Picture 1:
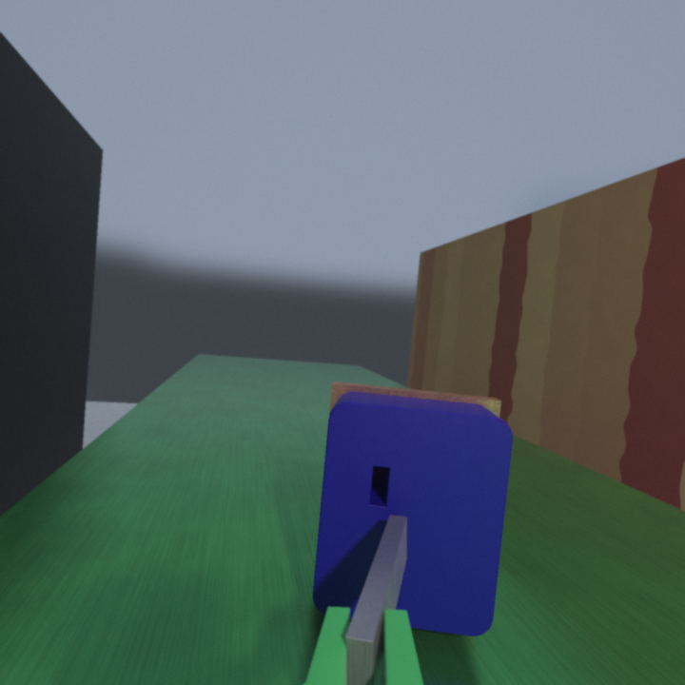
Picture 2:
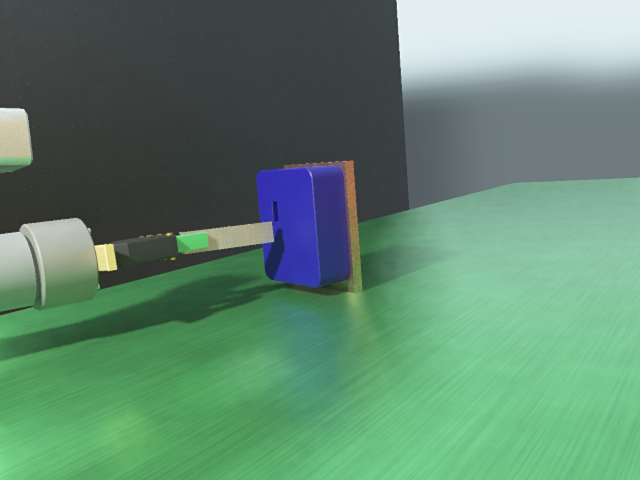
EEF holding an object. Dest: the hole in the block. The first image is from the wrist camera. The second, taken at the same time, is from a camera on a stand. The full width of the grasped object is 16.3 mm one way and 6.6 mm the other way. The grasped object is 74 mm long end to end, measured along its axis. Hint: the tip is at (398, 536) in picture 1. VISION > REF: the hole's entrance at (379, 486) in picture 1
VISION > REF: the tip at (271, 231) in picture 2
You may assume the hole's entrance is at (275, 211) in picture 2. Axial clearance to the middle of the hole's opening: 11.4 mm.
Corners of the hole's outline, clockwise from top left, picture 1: (373, 466), (389, 468), (386, 507), (369, 505)
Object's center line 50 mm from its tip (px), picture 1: (376, 612)
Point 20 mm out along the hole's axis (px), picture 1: (379, 506)
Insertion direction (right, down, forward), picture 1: [0.08, -0.03, 1.00]
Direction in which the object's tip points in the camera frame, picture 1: [0.25, -0.01, 0.97]
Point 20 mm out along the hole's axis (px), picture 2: (254, 214)
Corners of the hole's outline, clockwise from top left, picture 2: (271, 201), (276, 201), (278, 222), (273, 221)
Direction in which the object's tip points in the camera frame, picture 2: [0.87, -0.12, 0.48]
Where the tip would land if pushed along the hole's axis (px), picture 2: (282, 229)
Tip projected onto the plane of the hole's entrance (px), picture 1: (397, 523)
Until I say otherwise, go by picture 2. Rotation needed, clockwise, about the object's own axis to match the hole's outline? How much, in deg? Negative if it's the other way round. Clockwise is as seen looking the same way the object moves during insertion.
5
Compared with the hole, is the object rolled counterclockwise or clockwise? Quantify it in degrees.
Counterclockwise, 5°
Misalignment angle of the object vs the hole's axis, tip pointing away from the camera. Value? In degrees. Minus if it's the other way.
-10
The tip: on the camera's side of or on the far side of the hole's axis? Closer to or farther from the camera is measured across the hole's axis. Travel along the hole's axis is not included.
Camera's side
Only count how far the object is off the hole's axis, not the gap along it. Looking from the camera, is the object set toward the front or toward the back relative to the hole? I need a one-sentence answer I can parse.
It is set toward the front.
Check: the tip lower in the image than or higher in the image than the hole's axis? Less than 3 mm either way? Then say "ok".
Lower
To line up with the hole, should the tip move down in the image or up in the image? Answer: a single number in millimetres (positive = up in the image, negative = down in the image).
15
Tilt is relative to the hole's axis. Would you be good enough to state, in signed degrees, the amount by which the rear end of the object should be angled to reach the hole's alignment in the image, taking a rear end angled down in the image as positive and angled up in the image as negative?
+2°
